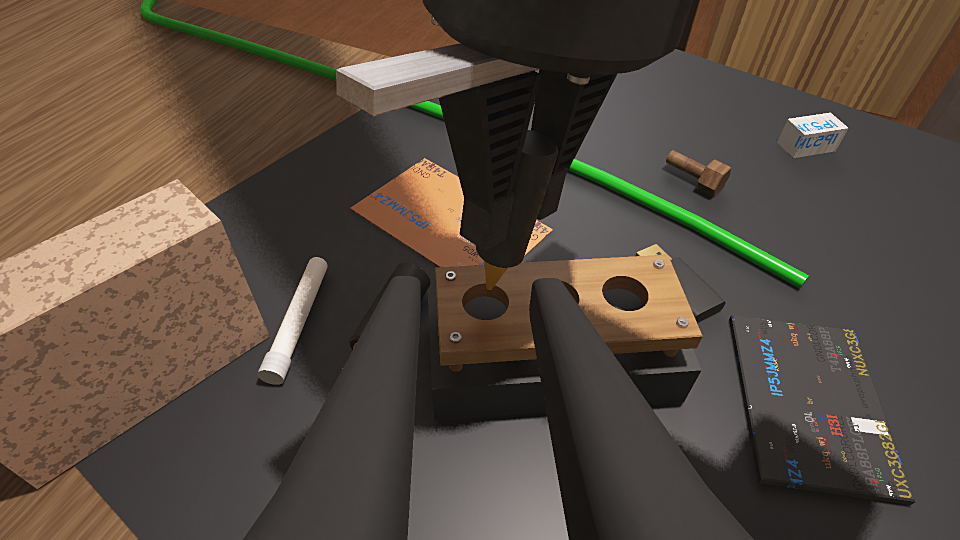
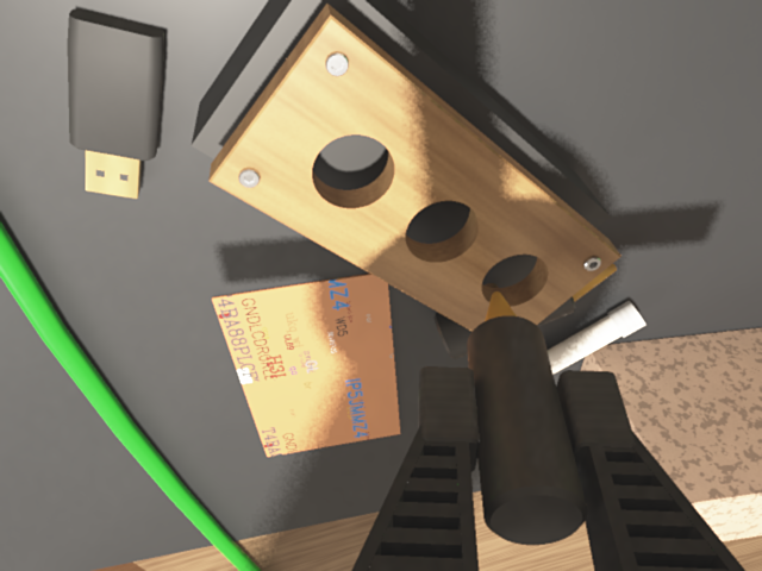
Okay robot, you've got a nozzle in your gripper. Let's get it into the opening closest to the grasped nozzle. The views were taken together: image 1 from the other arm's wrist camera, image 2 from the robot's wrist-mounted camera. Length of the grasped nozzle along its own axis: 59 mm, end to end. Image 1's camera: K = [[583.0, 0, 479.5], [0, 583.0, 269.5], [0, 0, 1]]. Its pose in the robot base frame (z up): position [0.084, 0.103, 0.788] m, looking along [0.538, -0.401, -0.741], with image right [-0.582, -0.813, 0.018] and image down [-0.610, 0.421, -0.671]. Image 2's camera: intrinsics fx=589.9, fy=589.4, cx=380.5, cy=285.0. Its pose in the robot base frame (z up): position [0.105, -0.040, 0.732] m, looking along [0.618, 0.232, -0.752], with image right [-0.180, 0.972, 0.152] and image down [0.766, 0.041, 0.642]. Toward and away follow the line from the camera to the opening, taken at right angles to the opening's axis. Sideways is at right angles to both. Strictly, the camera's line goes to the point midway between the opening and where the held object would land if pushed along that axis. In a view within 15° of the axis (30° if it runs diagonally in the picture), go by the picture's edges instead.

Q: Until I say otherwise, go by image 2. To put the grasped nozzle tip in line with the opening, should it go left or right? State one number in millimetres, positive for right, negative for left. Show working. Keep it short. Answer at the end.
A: Leading end at (496, 295), opening at (514, 281)
Gap along the axis ≈ 1.3 mm
Pushed straight in, it lands at (494, 291)
Its miss has a component of 22.3 px left
Scale that way ≈ 4.22 px/mm
Offset = 22.3 / 4.22 = 5.3 mm
So: 5.3

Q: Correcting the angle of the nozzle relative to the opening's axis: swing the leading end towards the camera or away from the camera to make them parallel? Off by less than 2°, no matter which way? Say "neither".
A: towards

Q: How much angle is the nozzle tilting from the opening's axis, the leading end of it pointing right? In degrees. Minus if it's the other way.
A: 9
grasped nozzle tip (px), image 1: (489, 287)
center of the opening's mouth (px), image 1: (485, 301)
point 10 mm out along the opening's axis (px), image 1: (486, 282)
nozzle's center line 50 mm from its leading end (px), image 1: (524, 168)
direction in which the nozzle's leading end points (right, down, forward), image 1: [-0.20, 0.73, 0.65]
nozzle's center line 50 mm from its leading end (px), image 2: (527, 473)
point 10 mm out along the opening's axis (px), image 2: (529, 309)
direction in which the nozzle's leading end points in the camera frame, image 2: [0.05, -0.60, 0.80]
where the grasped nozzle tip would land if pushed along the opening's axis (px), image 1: (489, 290)
